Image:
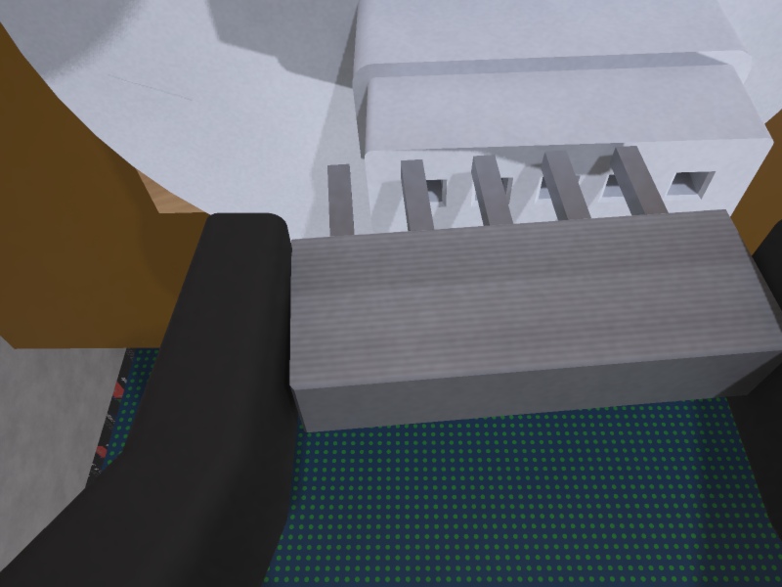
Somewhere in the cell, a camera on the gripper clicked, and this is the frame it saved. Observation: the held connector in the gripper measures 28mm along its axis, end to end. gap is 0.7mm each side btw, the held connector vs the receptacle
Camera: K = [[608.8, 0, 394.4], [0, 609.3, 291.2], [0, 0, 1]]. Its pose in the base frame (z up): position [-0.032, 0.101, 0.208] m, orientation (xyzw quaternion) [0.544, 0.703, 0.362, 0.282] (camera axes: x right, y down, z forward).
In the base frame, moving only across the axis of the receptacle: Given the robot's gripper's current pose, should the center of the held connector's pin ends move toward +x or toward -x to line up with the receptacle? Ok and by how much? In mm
+x, 4.2 mm

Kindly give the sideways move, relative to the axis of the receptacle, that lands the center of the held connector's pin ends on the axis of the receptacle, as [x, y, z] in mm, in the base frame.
[4.2, 11.6, 0.0]

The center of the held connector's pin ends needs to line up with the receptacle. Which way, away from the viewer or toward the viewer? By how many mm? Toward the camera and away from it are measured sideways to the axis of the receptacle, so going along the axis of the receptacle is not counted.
away, 9.6 mm

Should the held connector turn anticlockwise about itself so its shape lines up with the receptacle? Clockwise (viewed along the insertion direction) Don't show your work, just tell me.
yes

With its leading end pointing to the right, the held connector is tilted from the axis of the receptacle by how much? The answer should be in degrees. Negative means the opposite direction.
-5

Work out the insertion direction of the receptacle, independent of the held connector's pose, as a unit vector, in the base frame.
[0.00, 0.00, -1.00]

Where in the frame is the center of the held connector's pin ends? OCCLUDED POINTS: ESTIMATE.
(482, 163)

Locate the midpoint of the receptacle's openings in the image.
(556, 190)

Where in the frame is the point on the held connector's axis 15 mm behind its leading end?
(509, 269)

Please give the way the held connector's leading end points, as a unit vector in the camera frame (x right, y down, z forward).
[-0.09, -0.81, 0.58]

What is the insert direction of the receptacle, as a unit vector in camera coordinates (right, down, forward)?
[0.00, -0.81, 0.58]

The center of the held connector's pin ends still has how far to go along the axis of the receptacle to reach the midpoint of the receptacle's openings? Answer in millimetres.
2.8 mm

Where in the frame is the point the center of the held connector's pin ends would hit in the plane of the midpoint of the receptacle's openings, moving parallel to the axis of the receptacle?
(480, 146)
